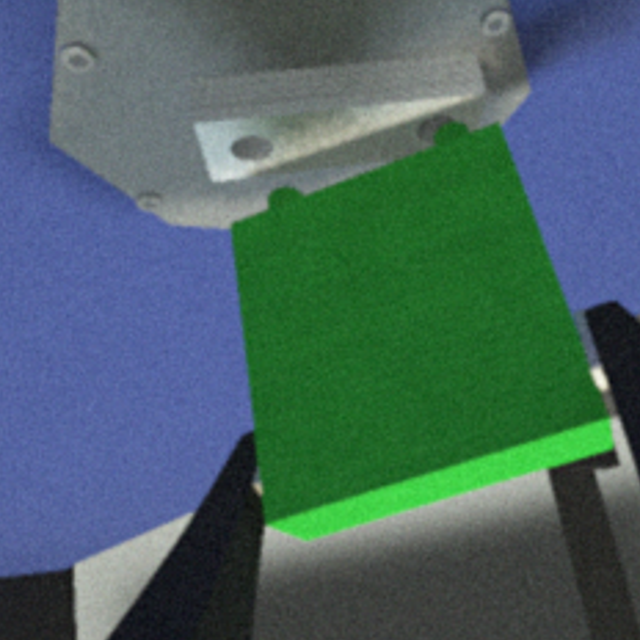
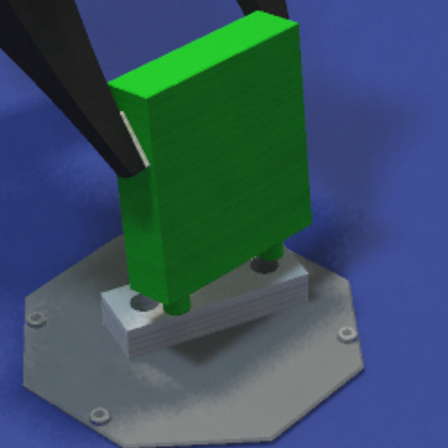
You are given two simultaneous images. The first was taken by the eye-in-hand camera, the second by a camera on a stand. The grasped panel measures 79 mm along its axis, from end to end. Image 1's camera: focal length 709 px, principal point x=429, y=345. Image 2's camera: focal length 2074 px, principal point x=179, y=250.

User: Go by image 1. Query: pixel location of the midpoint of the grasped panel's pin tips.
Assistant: x=366, y=166
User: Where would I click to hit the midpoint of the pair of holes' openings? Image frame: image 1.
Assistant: x=346, y=138
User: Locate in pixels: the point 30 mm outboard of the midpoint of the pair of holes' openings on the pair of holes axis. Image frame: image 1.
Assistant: x=369, y=255
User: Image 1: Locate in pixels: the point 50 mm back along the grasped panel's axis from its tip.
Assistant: x=411, y=349
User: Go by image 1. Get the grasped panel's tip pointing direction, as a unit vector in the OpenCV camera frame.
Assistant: [-0.22, -0.86, 0.46]
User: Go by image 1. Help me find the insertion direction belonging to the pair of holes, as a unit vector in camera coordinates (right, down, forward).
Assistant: [-0.20, -0.92, 0.33]
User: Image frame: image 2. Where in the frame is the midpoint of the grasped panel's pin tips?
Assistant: x=225, y=281
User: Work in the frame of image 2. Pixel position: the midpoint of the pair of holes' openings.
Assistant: x=204, y=283
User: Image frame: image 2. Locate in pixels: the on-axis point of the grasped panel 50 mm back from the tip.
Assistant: x=212, y=139
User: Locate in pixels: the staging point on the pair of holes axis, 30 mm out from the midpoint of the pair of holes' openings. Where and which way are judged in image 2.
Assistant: x=202, y=206
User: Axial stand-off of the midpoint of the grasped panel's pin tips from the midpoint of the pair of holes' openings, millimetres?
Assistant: 3.5 mm
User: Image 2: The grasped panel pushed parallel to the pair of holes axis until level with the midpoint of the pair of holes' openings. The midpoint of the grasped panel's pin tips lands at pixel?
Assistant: x=225, y=290
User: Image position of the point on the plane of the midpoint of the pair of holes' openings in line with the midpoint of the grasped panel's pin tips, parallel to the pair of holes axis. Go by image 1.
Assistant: x=363, y=153
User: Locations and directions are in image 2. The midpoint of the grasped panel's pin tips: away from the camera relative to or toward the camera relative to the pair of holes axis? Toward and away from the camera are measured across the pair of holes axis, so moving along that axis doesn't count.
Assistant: Toward
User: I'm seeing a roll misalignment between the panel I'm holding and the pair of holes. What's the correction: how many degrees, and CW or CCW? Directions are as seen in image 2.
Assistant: 19.9° CW
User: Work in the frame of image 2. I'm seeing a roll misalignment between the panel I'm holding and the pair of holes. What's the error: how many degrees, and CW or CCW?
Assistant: 19.9° CCW
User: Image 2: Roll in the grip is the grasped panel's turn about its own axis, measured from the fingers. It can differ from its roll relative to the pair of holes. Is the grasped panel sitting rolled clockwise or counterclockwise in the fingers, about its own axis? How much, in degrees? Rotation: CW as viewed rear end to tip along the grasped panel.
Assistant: Clockwise, 5.7°
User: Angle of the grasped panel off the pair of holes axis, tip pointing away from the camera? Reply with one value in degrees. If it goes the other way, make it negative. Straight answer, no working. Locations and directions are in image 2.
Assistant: -7.8
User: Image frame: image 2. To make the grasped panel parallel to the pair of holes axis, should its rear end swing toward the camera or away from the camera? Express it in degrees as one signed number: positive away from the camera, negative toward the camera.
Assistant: -7.8
